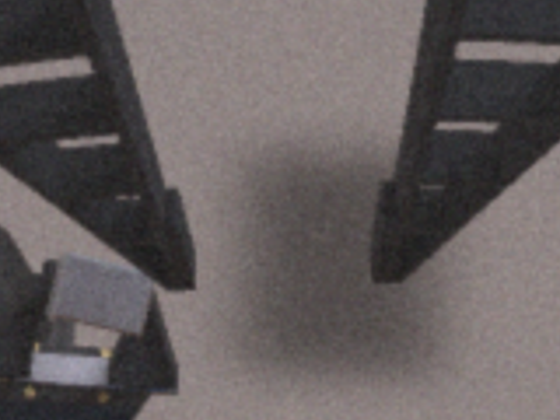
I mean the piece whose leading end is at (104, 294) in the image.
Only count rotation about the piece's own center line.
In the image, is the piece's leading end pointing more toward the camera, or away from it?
Toward
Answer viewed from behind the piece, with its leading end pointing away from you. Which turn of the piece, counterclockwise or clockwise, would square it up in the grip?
Clockwise
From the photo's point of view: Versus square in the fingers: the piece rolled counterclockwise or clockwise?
Clockwise
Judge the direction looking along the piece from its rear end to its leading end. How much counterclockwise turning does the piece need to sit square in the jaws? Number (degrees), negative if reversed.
-8.4
